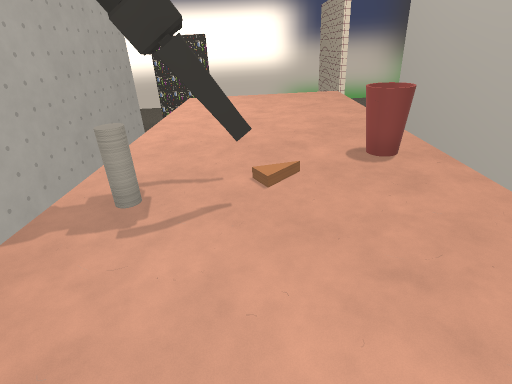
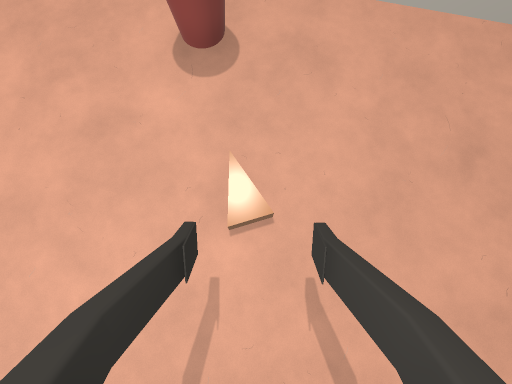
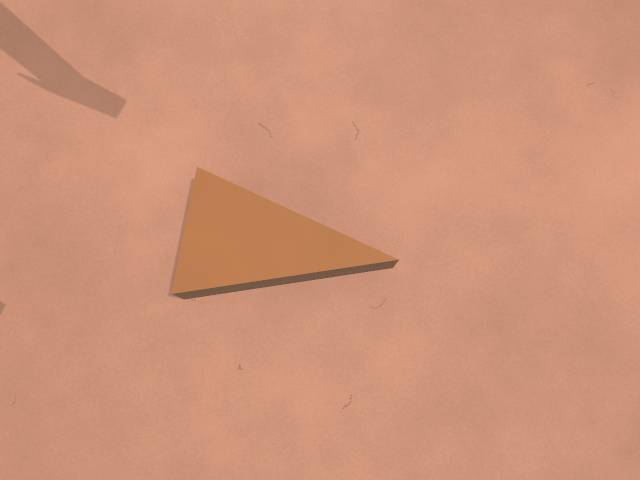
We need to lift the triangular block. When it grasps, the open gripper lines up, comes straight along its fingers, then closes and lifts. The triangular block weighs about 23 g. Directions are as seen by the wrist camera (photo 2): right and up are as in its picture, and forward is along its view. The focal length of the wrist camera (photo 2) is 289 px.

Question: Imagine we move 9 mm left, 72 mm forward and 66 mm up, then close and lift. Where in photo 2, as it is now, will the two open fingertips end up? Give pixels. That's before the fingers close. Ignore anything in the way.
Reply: [203, 150] and [285, 151]

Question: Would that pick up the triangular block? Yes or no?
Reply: No

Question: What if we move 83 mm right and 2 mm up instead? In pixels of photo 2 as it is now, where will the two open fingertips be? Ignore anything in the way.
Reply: [328, 235] and [443, 236]

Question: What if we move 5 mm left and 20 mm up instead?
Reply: [188, 206] and [304, 207]

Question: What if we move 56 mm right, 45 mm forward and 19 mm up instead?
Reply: [279, 204] and [372, 205]

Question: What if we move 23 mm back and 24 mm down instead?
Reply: [188, 287] and [320, 288]

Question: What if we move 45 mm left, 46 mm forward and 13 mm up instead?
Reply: [151, 212] and [243, 213]

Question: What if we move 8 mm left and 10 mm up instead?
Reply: [184, 223] and [300, 223]

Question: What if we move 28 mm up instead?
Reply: [197, 194] and [312, 195]
